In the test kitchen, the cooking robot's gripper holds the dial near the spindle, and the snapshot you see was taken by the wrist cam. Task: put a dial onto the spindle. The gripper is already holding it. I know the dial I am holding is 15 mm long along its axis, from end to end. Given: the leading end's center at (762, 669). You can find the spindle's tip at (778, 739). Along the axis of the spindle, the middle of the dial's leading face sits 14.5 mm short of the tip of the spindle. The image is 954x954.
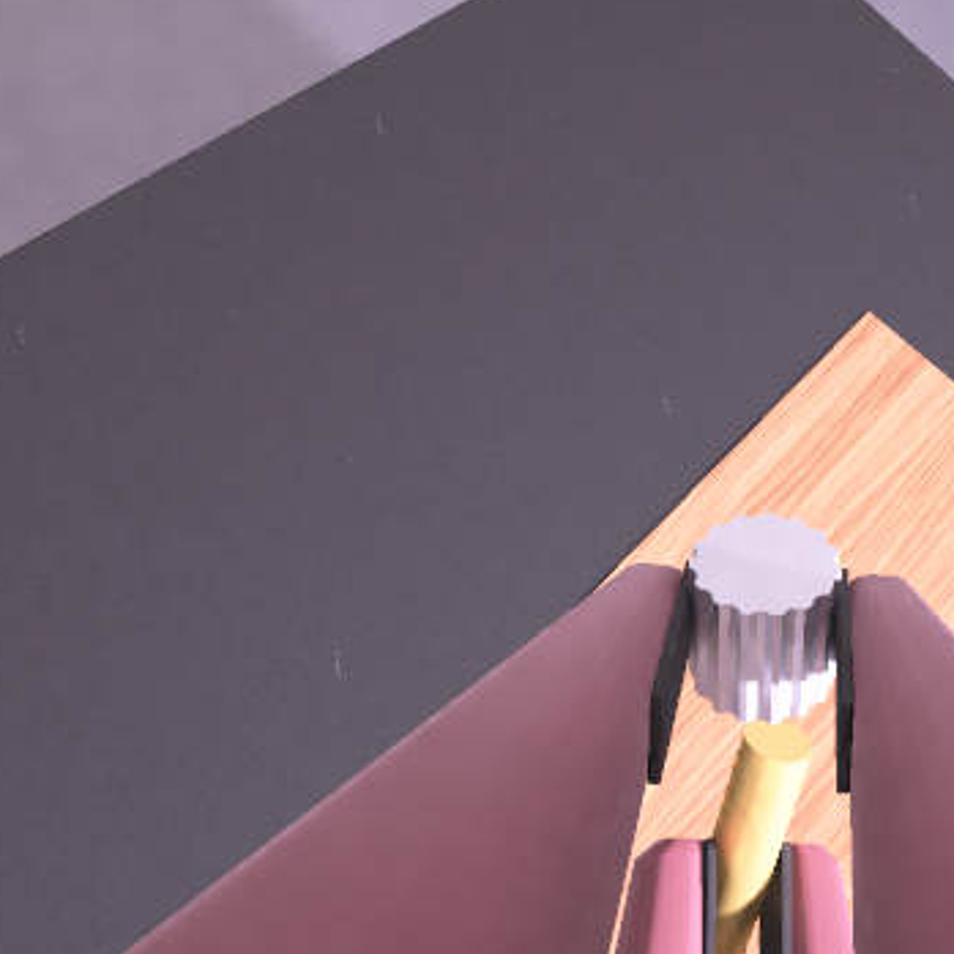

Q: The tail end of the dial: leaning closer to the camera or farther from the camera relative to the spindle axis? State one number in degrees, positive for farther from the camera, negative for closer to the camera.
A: -15.2
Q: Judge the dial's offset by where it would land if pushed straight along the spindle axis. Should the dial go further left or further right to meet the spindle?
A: right
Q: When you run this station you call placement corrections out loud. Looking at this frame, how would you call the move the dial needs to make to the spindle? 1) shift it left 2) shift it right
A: 2
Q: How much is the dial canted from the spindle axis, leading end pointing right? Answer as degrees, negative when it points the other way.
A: 10.6
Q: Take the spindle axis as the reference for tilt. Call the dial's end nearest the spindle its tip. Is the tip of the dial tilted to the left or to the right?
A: The tip is tilted to the right.
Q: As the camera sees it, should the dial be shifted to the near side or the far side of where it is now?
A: the far side
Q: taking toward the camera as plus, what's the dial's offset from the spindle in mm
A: +10.7 mm
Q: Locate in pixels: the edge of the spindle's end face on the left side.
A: (744, 729)
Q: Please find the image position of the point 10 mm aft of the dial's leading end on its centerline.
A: (764, 597)
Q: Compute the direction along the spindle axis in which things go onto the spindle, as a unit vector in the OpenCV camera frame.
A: [-0.26, 0.89, 0.38]
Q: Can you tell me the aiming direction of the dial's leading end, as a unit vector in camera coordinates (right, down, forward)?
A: [-0.03, 0.80, 0.59]
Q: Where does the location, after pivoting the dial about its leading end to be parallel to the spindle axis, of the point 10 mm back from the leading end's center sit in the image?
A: (787, 586)
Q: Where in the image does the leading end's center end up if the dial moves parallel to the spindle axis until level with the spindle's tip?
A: (726, 784)
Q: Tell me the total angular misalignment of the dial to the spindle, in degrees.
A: 18.4
